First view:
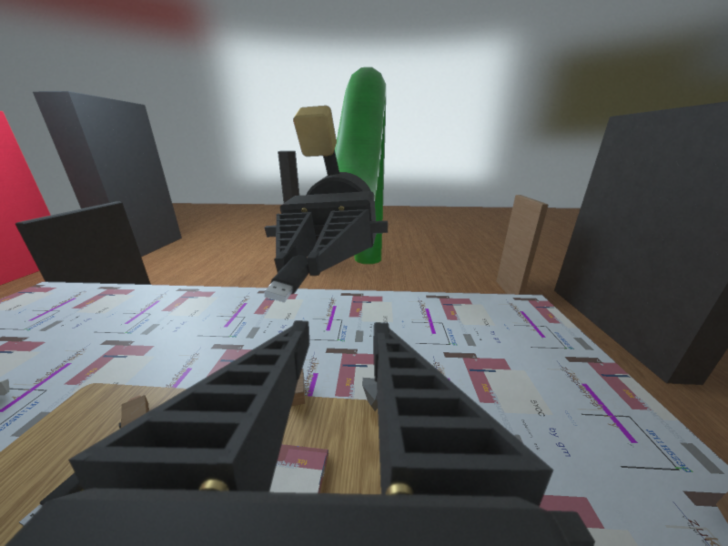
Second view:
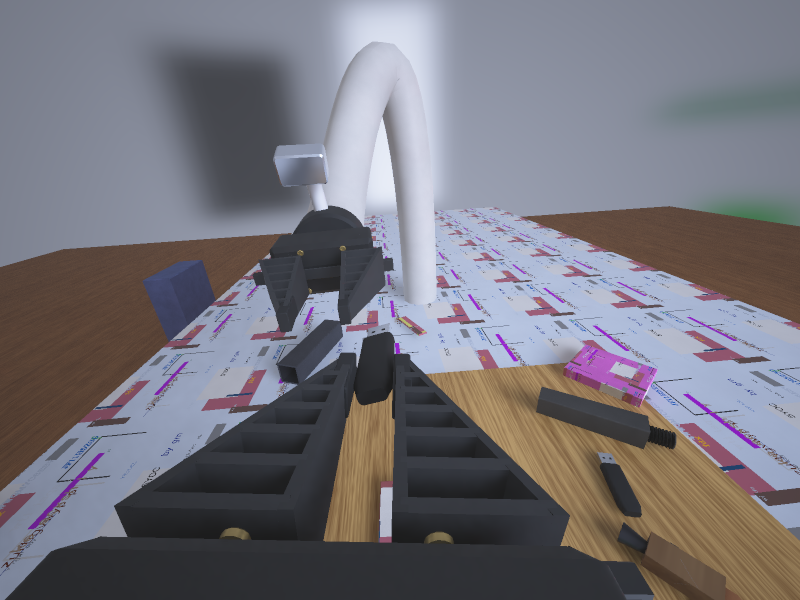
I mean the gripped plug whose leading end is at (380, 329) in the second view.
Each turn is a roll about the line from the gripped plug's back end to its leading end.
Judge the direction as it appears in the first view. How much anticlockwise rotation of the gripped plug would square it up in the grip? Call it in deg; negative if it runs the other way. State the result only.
19
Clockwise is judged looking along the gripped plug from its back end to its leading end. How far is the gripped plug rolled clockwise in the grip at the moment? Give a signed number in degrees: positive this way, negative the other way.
-19
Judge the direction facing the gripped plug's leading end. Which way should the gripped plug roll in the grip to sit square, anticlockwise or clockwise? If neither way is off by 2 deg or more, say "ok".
Anticlockwise
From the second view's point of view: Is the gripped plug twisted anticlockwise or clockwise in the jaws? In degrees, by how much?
19 deg anticlockwise
